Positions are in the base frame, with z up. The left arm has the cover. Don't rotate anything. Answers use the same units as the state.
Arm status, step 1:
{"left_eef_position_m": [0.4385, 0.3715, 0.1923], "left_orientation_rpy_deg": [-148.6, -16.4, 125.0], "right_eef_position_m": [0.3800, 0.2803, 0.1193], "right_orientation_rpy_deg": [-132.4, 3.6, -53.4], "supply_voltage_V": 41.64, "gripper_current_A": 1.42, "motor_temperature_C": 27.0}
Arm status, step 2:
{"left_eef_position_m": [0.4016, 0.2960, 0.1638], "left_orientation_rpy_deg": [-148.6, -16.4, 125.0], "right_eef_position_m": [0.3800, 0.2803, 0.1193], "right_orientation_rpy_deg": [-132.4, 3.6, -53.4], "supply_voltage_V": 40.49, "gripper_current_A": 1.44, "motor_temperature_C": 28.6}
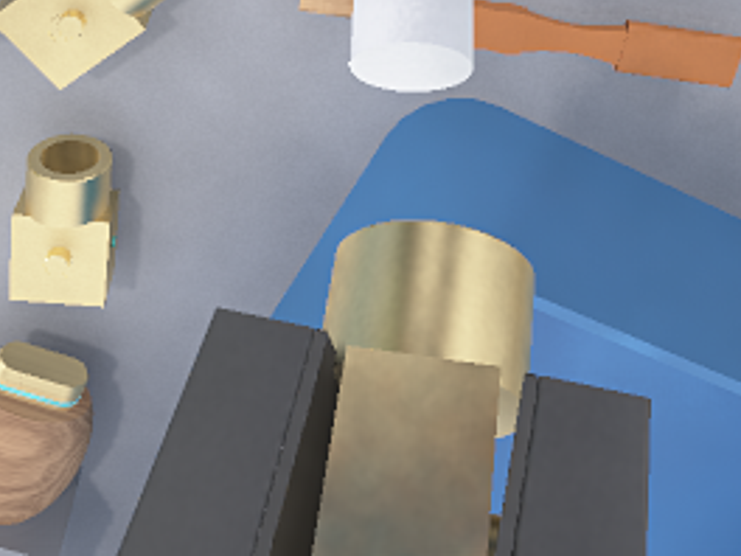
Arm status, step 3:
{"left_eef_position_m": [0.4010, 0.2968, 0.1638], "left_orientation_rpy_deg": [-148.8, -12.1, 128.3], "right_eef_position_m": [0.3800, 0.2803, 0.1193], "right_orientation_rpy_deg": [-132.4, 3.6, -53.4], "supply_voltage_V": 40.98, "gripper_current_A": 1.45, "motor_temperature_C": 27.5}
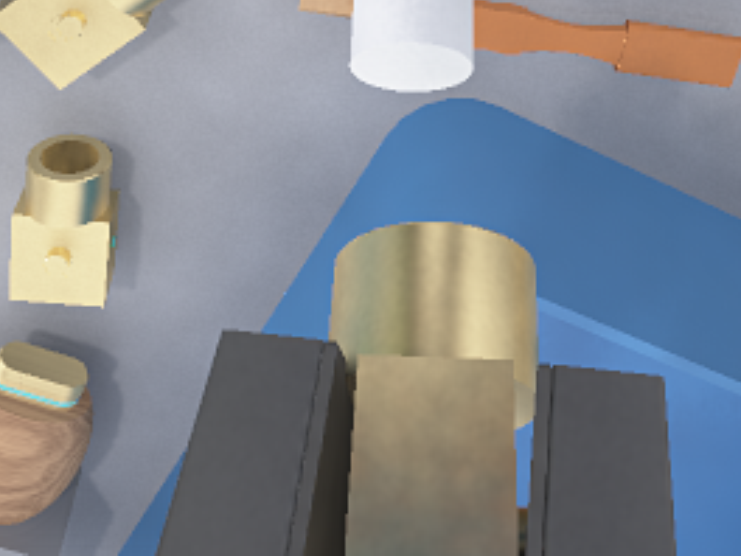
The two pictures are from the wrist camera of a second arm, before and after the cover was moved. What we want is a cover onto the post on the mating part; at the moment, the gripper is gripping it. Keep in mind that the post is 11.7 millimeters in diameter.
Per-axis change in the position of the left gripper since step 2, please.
[-0.0006, 0.0008, 0.0000]
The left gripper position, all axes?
[0.4010, 0.2968, 0.1638]
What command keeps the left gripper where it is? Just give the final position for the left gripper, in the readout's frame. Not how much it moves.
[0.4010, 0.2968, 0.1638]
